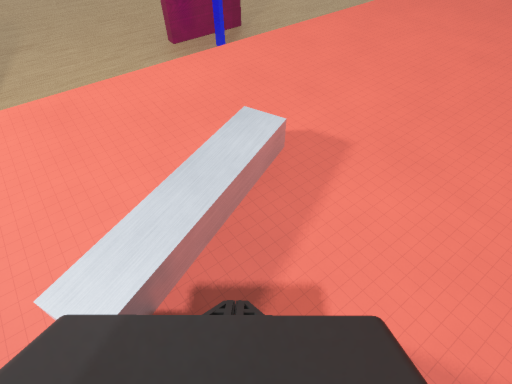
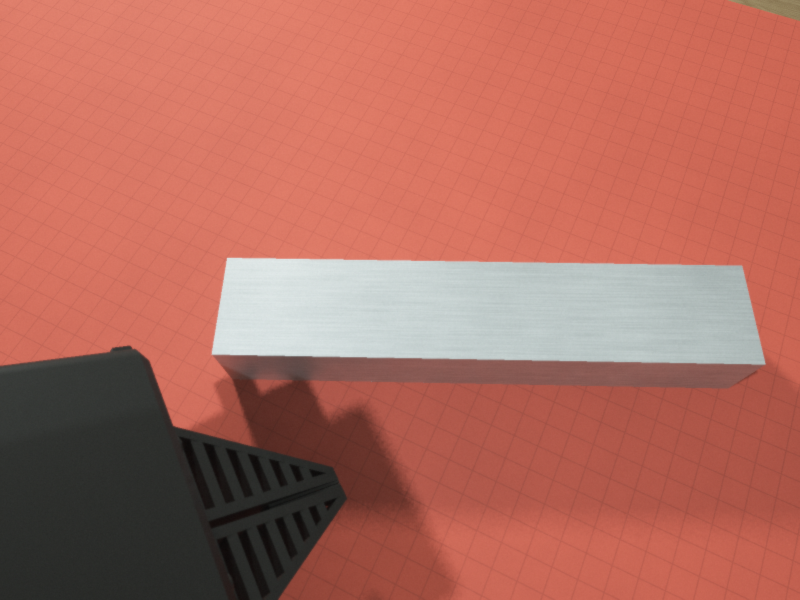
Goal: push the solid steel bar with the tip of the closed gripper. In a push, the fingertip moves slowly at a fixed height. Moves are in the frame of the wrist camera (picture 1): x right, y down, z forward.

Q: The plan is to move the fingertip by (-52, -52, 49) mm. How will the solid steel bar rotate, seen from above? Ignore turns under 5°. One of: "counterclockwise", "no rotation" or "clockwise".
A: clockwise

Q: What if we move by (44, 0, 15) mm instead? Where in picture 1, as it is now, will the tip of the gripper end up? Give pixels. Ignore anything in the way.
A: (325, 295)

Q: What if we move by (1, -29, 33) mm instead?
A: (240, 232)

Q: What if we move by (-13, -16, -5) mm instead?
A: (206, 274)
